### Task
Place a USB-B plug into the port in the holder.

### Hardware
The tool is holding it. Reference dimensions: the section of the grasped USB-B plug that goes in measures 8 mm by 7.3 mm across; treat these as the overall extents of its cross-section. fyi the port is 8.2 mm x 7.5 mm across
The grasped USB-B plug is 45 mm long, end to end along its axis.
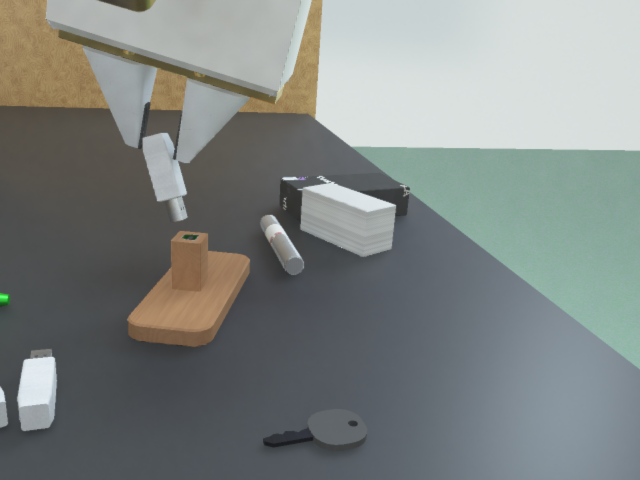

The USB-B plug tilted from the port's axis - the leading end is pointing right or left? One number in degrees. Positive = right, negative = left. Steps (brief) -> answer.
Leading end at (178, 220)
30 mm back along its center line: (163, 164)
If it were straight, that would be at (178, 164)
The difference has a component of 15.6 px left
At about 2.0 px/mm, that's 15.6 / 2.0 = 7.8 mm
Its tail end leans asin(7.8 / 30) = 15° that way, so its leading end points right
=> 15
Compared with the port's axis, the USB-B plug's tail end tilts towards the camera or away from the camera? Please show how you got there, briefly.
If it were straight, the USB-B plug would be seen about 72° from end-on
It's seen about 86° from end-on
Its tail end leans 86 - 72 = 14° away from the camera, so its leading end points towards the camera
=> Away
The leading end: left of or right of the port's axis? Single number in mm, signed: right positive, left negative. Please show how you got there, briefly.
Leading end at (178, 220), port at (189, 237)
Gap along the axis ≈ 9.9 mm
Pushed straight in, it lands at (179, 238)
Its miss has a component of 10.8 px left
Scale that way ≈ 1.92 px/mm
Offset = 10.8 / 1.92 = 5.6 mm
=> -5.6
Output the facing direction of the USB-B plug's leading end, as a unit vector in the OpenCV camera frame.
[0.24, 0.96, 0.15]
